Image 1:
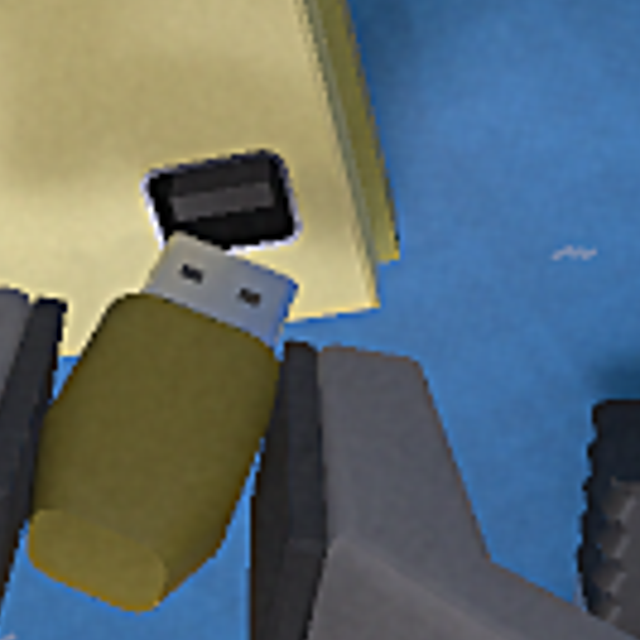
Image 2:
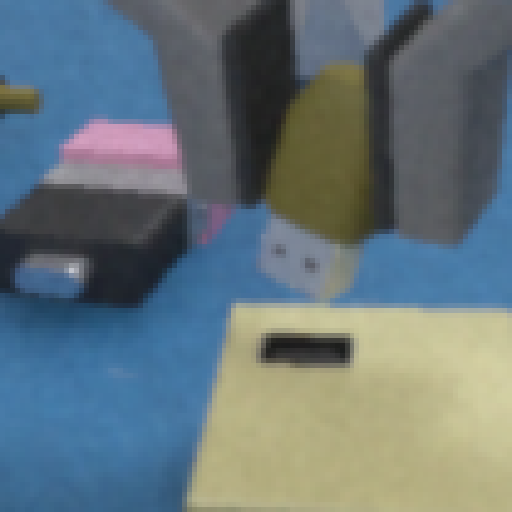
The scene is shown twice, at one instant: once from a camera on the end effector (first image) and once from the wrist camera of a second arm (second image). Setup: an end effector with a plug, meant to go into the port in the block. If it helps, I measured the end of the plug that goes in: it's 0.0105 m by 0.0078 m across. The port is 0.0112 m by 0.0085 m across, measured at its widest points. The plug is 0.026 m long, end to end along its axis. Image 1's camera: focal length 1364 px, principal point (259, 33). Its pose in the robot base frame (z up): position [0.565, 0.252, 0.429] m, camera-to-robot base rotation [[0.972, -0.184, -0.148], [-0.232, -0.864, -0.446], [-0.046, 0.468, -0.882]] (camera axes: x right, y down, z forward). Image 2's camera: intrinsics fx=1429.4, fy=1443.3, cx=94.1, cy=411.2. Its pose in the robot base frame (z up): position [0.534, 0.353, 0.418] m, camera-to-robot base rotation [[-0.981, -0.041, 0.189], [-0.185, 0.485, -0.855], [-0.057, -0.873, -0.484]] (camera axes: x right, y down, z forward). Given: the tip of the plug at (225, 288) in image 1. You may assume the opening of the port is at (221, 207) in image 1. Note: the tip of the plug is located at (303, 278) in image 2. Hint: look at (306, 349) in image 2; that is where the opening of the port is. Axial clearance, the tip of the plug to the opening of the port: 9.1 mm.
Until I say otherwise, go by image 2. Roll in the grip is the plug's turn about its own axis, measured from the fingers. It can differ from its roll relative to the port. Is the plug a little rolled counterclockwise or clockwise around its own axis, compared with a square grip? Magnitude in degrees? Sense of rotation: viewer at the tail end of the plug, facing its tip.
clockwise, 3°
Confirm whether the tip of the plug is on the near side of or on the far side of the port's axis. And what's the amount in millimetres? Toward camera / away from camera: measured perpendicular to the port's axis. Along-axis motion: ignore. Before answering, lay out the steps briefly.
Image 2: tip at (303, 278), port at (306, 349)
Image 1: tip at (225, 288), port at (221, 207)
Let g be the gap along the axis, d the offset away from image 2's camera, and s the offset to the right in image 2
s ≈ -0.5 mm
In image 2 it looks 8.8 mm out along the axis: 0.89 g + 0.45 d = 8.8
In image 1 it looks 6.2 mm out along the axis: 0.58 g + 0.75 d + 0.32 s = 6.2
Solving: g = 9.2 mm, d = 1.4 mm
Answer: far side, 1.4 mm
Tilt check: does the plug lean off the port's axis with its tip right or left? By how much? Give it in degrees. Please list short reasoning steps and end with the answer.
Tip at (303, 278)
20 mm back along its center line: (348, 126)
If it were straight, that would be at (305, 120)
The difference has a component of 43.5 px right
At about 8.61 px/mm, that's 43.5 / 8.61 = 5.1 mm
Its tail end leans asin(5.1 / 20) = 15° that way, so its tip points left
Answer: left, 15°
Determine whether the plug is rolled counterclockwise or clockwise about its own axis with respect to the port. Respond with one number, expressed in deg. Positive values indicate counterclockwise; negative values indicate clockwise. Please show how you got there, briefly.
Across its tip, its midline runs from (268, 260) to (338, 296)
Matched to the port, that would run from (262, 267) to (344, 289)
So it's rolled about 28° clockwise
Answer: -28
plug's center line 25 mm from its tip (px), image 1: (101, 548)
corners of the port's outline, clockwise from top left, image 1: (143, 176), (275, 153), (298, 237), (170, 258)
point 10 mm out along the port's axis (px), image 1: (212, 283)
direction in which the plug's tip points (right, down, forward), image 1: [0.29, -0.50, 0.82]
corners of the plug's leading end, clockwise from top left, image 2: (252, 268), (284, 253), (354, 288), (322, 304)
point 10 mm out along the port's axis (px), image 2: (307, 276)
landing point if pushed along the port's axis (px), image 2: (302, 344)
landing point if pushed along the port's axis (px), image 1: (233, 219)
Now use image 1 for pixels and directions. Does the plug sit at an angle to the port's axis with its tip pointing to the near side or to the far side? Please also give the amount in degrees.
near side, 5°
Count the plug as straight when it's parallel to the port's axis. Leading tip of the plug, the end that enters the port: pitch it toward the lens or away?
Away
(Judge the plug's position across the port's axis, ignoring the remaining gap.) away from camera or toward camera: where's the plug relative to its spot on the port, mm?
away from camera, 1.1 mm
